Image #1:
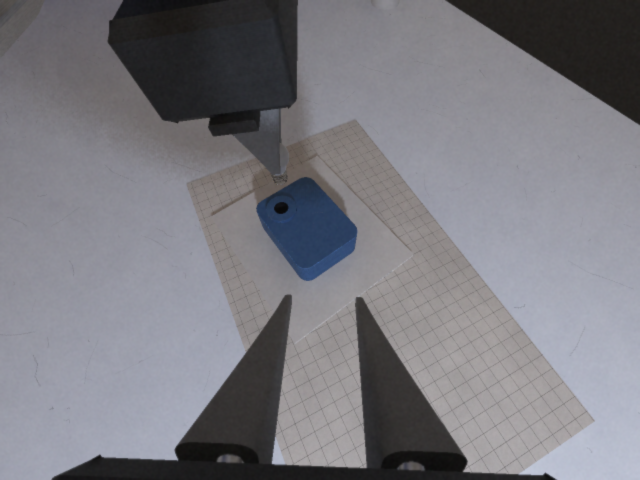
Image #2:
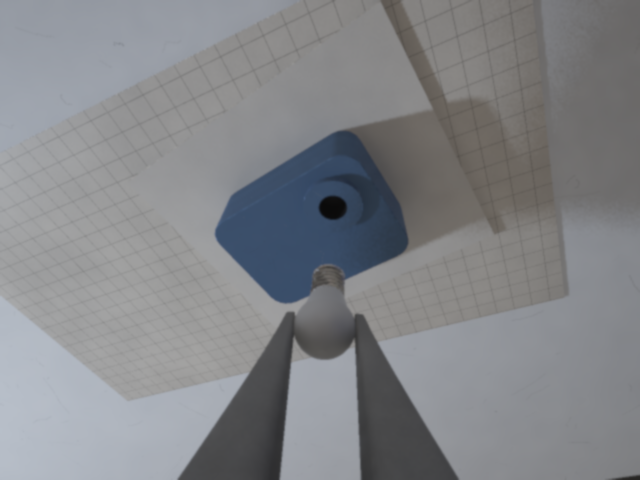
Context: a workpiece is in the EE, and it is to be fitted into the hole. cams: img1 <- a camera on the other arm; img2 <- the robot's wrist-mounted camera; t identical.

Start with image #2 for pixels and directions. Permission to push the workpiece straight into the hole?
Not yet. Shift the workpiece 5 mm nearer to the camera. Then push it straight in.
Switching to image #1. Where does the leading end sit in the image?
[280, 178]
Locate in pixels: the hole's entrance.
[281, 207]
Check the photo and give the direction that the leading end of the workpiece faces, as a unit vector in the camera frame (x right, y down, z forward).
[0.03, 0.44, 0.90]
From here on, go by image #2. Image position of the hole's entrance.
[332, 207]
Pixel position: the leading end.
[329, 275]
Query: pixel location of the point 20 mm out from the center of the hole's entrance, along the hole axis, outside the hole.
[331, 234]
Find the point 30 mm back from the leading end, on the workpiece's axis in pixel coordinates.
[323, 341]
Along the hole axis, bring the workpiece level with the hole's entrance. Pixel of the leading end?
[331, 217]
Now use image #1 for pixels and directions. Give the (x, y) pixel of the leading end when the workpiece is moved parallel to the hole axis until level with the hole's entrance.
[286, 208]
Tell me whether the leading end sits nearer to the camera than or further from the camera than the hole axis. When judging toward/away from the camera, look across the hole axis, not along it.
nearer
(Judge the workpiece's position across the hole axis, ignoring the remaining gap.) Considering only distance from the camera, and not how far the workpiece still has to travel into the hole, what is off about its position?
It is too close to the camera
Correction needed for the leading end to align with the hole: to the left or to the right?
left
